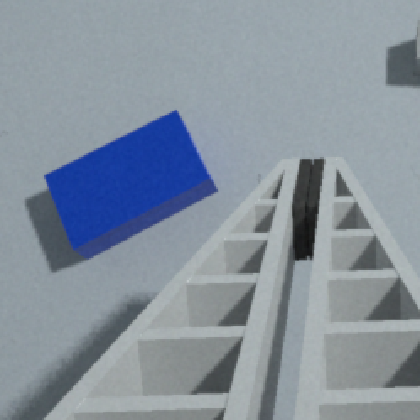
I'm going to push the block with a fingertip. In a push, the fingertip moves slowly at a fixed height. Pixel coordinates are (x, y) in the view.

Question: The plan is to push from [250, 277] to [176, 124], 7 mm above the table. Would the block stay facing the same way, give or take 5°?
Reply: No.
